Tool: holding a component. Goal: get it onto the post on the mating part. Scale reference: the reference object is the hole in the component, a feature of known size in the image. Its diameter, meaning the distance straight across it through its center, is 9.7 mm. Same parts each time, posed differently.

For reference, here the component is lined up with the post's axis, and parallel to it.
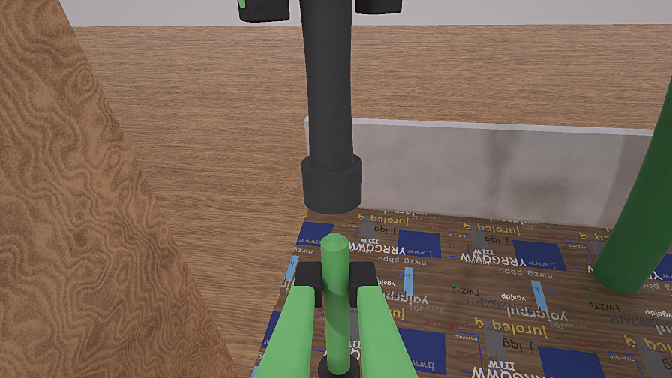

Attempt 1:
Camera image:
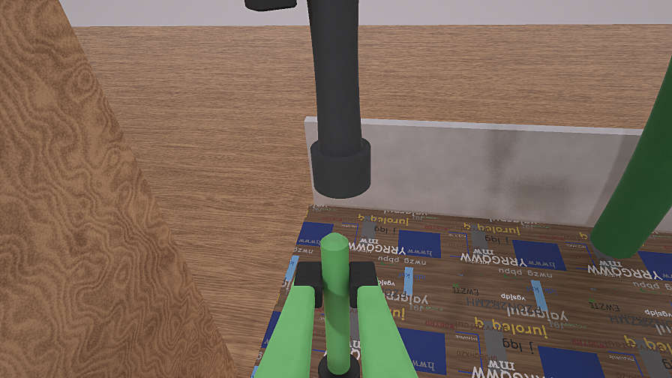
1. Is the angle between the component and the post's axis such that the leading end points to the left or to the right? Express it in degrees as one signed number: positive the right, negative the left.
1.5
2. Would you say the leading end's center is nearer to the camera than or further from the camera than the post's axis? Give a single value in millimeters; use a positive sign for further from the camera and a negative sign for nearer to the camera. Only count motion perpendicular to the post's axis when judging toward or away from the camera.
3.7
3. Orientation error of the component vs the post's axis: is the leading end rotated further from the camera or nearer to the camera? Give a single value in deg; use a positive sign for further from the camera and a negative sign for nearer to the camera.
4.6
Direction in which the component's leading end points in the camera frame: [0.05, 0.84, 0.54]

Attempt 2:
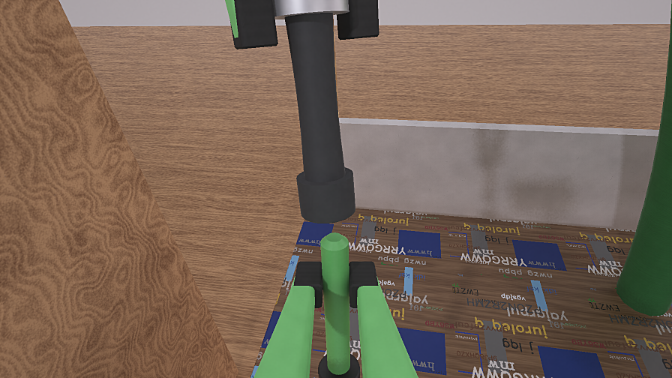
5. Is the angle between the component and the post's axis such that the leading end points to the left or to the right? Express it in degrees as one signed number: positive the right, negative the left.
3.0
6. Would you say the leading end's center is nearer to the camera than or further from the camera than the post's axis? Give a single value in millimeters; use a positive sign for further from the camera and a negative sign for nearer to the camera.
3.9
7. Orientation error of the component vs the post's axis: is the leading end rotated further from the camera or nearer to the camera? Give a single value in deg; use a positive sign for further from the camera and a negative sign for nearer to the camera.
-6.4
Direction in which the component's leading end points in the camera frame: [0.08, 0.93, 0.37]

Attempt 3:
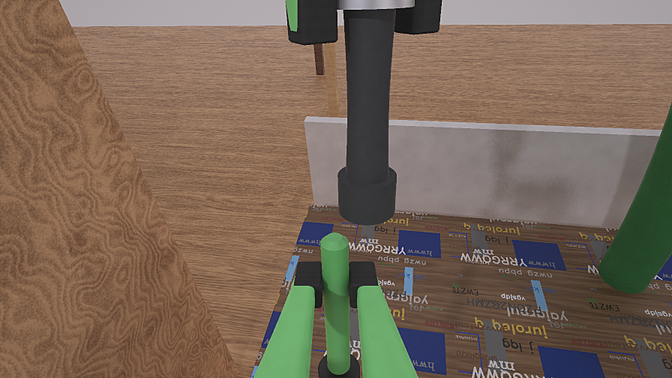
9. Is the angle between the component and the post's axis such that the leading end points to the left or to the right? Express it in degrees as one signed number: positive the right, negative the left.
-0.1
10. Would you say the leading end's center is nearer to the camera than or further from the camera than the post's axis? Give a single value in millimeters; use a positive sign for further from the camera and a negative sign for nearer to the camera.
2.0
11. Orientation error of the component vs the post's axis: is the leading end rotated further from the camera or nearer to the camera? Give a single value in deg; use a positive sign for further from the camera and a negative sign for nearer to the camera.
0.0
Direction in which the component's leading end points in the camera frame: [0.03, 0.88, 0.47]

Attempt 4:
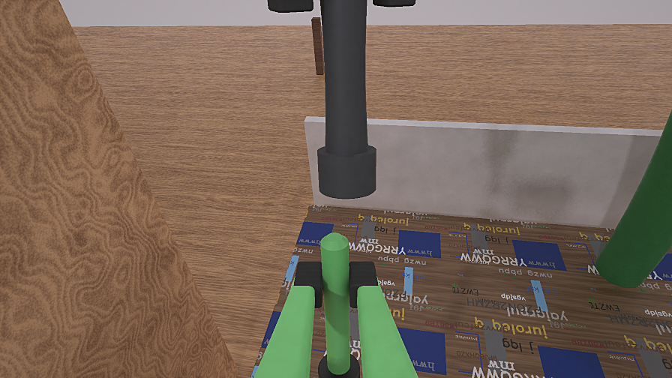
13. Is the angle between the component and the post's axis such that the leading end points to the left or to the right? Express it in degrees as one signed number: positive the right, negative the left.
0.2
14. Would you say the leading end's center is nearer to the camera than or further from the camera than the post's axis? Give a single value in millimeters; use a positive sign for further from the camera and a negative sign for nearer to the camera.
2.9
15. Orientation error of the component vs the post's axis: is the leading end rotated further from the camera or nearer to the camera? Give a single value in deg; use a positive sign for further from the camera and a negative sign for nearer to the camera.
-8.9
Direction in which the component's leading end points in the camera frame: [0.03, 0.94, 0.33]

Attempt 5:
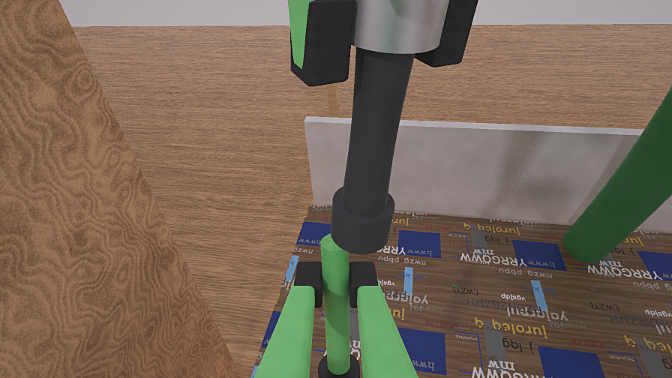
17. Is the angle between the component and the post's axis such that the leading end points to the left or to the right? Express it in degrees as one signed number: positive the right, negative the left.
-5.3
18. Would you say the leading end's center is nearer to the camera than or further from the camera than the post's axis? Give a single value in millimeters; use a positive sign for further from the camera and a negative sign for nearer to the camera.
-5.2
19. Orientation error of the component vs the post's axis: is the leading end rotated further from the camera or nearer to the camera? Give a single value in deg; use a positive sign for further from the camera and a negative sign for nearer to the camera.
10.1
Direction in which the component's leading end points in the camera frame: [-0.06, 0.78, 0.62]

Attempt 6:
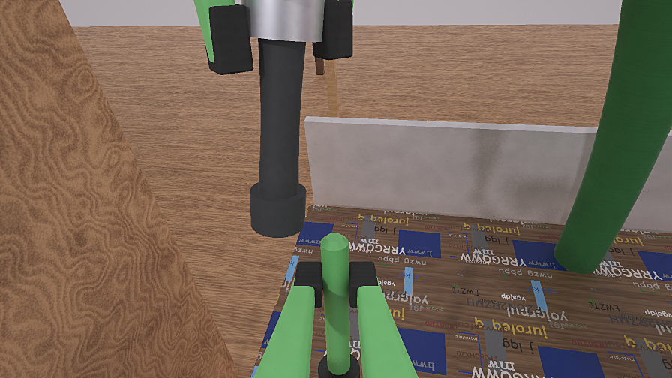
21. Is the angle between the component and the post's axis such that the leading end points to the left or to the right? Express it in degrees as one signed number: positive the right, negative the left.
-6.7
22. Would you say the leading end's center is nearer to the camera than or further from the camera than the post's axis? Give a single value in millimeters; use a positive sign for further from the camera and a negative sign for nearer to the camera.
7.0
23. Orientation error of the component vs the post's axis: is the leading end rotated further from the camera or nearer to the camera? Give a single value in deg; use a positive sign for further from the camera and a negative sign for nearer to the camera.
-2.9
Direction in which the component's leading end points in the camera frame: [-0.08, 0.91, 0.41]

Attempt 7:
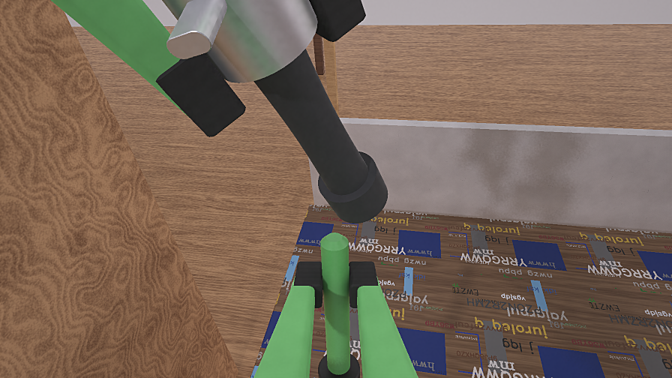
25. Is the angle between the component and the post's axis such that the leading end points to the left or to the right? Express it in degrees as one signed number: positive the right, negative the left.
19.4
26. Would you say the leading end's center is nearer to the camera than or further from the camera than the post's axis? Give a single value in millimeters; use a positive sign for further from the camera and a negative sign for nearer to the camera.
1.4
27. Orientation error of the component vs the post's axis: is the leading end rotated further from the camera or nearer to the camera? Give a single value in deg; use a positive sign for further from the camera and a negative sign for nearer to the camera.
26.9
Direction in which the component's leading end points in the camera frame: [0.36, 0.54, 0.76]
